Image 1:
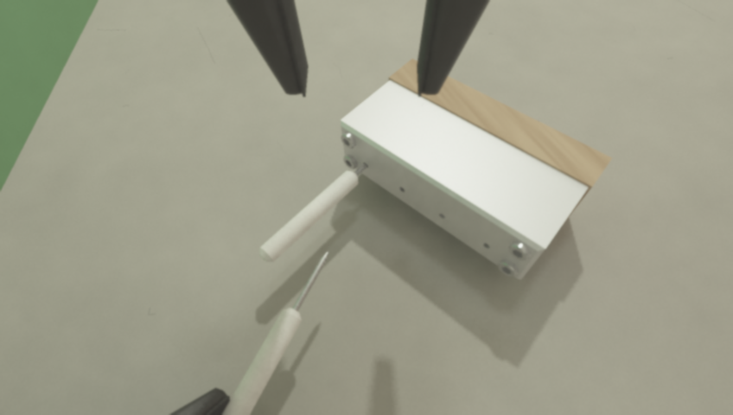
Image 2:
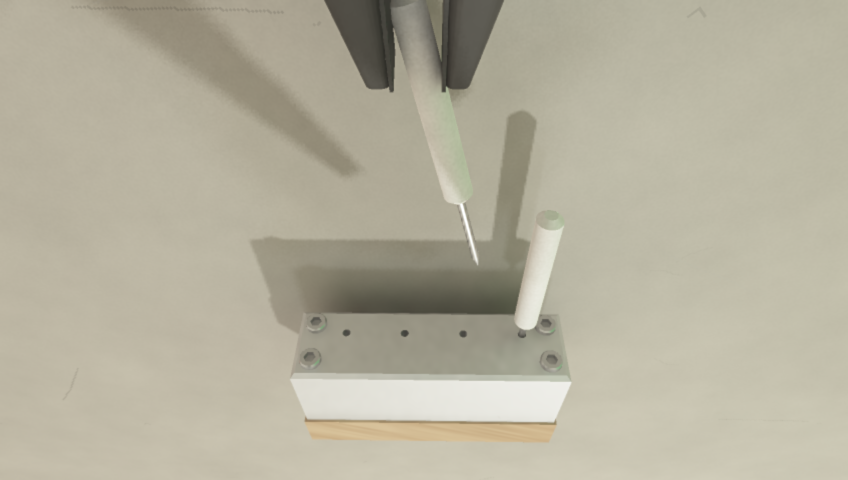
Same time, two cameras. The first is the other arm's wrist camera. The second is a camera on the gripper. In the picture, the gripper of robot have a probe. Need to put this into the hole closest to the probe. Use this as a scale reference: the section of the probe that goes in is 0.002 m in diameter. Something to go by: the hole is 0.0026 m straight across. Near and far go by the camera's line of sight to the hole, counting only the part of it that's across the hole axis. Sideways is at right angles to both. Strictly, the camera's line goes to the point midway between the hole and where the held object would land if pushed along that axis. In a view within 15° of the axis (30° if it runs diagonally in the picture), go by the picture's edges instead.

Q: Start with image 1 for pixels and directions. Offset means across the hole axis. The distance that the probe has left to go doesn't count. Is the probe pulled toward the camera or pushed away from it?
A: pulled

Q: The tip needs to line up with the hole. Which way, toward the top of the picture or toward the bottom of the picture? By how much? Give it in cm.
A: down, 0.28 cm

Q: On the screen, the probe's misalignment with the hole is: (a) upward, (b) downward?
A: (a) upward

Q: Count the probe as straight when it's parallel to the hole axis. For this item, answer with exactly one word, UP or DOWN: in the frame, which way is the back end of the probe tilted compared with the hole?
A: DOWN

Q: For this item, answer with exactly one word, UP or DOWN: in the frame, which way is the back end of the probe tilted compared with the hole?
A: DOWN
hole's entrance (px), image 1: (402, 189)
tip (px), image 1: (328, 251)
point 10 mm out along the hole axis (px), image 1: (385, 206)
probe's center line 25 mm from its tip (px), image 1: (289, 320)
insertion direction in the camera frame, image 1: [0.66, -0.64, 0.39]
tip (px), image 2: (477, 265)
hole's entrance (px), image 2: (463, 333)
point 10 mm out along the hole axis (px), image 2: (464, 316)
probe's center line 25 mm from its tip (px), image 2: (456, 187)
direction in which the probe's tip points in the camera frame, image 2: [0.25, 0.72, 0.64]
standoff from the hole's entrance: 3.77 cm
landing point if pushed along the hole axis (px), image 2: (469, 341)
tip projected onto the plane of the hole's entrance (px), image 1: (398, 182)

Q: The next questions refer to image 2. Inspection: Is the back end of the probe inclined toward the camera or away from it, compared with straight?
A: The back end is inclined 4.7° away from the camera.
